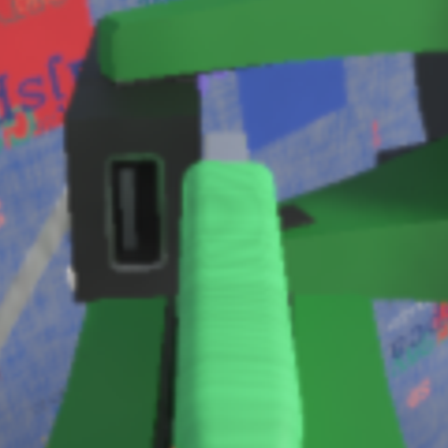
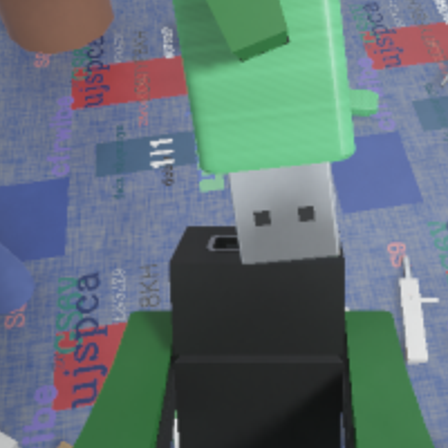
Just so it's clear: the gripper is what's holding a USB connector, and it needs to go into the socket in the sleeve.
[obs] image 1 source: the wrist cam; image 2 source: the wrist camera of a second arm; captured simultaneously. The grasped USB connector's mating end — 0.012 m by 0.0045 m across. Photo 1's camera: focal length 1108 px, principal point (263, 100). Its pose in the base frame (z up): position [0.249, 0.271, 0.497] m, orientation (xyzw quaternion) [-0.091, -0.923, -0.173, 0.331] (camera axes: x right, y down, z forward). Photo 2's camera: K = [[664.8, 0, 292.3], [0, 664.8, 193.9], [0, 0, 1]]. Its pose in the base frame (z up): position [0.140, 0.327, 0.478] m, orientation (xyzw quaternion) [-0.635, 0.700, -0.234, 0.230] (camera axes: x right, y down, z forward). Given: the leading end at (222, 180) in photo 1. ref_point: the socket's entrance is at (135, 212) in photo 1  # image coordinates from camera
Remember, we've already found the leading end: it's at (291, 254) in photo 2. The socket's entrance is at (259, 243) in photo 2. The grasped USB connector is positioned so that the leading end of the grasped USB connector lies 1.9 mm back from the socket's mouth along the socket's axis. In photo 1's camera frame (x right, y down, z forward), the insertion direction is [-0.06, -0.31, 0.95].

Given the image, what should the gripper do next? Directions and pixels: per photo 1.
Swing the USB connector's tail end 7 degrees closer to the camera, pivoting on its leading end. Roll it 4 degrees counterclockwise, as seen from its tail end. Move the USB connector 9.4 mm left and 5.0 mm farther from the camera. Then guide it straight in.

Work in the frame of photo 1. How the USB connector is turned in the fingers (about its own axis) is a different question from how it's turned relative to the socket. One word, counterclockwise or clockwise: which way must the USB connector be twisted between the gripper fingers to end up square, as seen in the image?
counterclockwise

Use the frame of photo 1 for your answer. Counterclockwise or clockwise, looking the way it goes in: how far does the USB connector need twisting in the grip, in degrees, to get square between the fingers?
counterclockwise, 6 degrees
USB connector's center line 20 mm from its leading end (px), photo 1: (226, 285)
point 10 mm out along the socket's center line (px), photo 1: (131, 251)
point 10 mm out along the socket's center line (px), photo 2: (258, 172)
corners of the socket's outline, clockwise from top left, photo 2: (215, 237), (305, 237), (306, 249), (211, 249)
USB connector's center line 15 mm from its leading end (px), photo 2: (275, 135)
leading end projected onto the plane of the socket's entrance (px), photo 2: (291, 269)
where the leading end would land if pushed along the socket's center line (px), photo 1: (221, 173)
